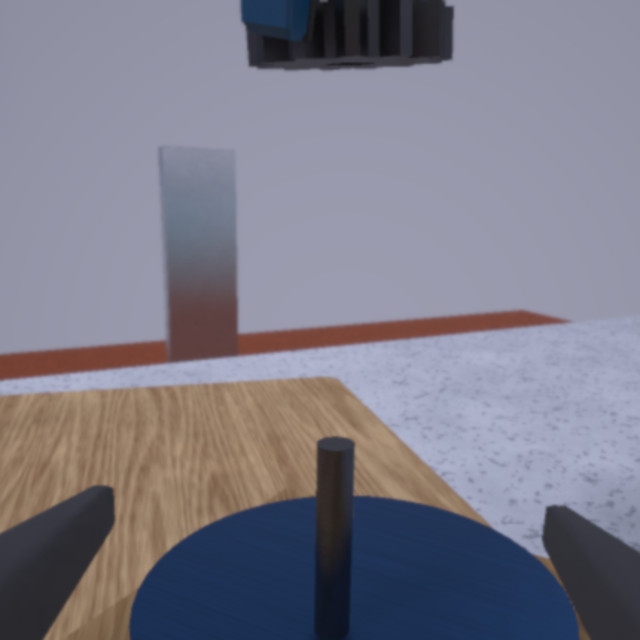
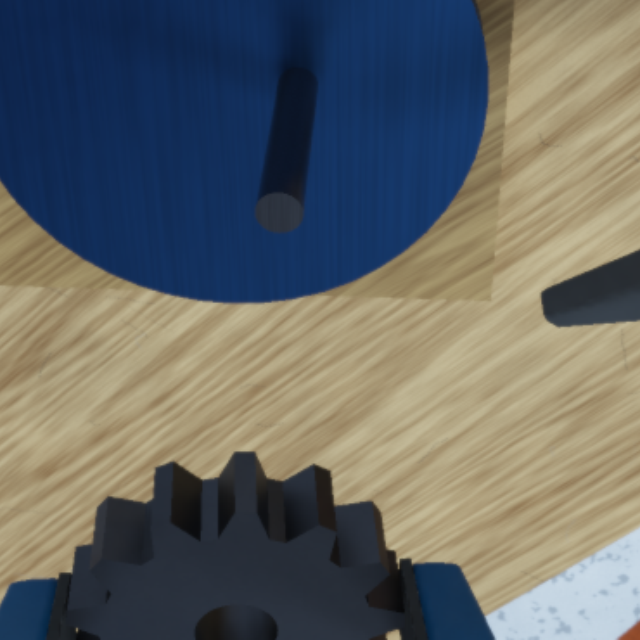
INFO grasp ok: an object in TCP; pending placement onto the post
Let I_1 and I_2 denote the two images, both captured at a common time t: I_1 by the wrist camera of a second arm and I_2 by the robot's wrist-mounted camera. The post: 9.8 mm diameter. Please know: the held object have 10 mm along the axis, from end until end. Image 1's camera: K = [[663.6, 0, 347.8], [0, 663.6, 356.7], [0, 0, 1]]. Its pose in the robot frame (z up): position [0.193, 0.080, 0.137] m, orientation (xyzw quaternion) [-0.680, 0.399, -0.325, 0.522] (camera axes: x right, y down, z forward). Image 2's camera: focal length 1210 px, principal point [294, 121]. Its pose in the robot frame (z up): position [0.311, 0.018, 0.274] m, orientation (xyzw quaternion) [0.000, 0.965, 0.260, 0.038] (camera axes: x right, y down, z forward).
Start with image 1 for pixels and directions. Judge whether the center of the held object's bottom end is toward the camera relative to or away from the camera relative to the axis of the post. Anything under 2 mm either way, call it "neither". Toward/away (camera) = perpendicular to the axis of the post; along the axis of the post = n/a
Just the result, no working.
toward
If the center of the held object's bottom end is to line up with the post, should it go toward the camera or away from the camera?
away
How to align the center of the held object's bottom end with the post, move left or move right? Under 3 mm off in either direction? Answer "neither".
neither
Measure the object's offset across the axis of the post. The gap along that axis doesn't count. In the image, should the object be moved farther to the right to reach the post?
No
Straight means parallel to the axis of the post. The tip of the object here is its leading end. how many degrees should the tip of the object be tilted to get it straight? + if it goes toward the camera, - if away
+6°
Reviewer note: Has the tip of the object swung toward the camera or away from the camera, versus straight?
The tip has swung 6° away from the camera.
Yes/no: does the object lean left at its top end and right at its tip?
yes
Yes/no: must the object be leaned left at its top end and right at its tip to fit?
no
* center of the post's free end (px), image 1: [336, 443]
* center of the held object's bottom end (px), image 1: [350, 64]
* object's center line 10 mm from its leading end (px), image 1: [348, 12]
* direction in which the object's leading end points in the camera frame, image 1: [0.03, 0.94, 0.35]
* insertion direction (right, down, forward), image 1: [-0.03, 0.97, 0.24]
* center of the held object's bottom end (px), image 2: [235, 568]
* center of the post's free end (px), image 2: [279, 213]
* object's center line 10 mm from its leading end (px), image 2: [236, 632]
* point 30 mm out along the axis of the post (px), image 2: [264, 308]
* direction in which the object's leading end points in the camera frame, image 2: [-0.05, -0.50, 0.86]
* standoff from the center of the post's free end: 88 mm
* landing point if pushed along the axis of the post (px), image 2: [287, 204]
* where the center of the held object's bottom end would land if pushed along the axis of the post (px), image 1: [340, 447]
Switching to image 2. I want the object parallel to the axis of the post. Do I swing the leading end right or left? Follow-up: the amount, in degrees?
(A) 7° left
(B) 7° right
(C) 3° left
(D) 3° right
B
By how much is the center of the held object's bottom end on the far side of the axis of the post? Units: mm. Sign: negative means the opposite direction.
-2
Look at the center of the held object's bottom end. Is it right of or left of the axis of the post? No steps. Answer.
right
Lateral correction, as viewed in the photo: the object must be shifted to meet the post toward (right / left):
Left
